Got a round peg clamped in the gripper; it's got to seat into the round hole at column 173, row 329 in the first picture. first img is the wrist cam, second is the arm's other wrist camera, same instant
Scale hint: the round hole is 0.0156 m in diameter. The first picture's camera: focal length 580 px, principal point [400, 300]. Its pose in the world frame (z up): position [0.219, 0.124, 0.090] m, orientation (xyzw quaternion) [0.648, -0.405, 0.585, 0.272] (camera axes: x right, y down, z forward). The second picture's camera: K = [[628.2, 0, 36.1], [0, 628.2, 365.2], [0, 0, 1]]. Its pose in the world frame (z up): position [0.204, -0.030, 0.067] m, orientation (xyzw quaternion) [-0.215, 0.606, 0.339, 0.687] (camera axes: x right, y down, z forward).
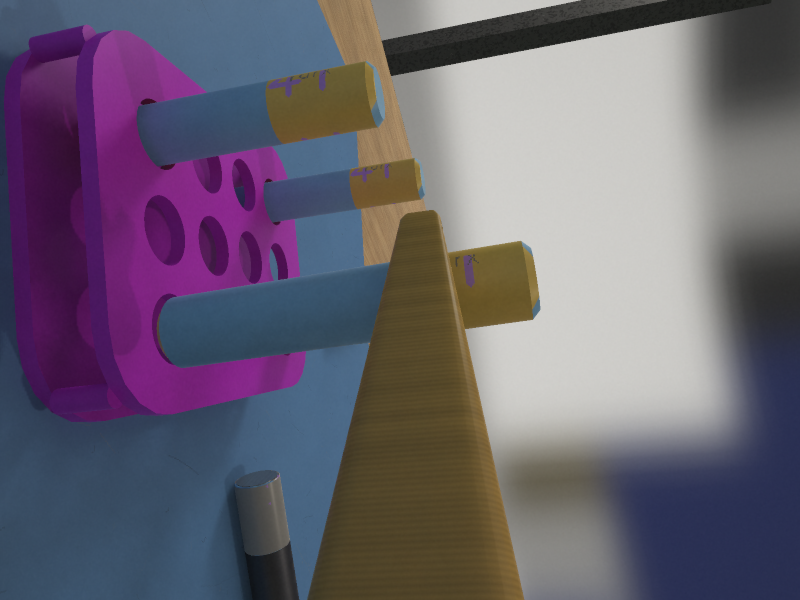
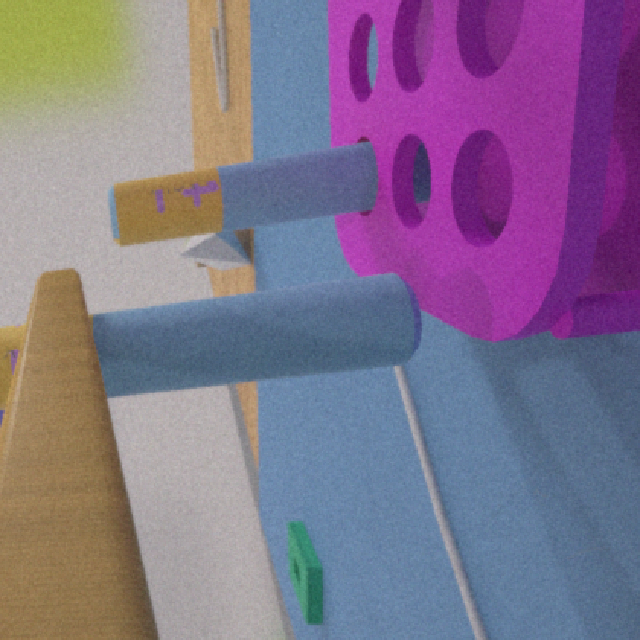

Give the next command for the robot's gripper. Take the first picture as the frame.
Shift the round peg 0.8 mm toward the top of the picture and 16.3 mm to the far side. Then push it straight in.
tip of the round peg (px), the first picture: [173, 333]
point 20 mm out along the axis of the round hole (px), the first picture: [259, 318]
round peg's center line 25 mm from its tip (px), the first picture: [300, 314]
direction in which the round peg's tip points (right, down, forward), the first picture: [-0.97, 0.15, 0.18]
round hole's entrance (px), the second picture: [479, 189]
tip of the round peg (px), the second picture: [406, 317]
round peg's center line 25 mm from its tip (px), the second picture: [225, 340]
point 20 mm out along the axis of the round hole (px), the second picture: [323, 212]
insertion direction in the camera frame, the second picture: [0.98, -0.11, -0.17]
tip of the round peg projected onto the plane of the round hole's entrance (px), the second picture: [481, 308]
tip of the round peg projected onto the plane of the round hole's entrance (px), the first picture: [126, 339]
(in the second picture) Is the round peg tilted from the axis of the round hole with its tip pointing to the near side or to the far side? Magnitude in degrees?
1° to the near side
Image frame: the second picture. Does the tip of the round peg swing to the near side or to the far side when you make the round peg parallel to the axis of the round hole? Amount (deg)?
1° to the far side
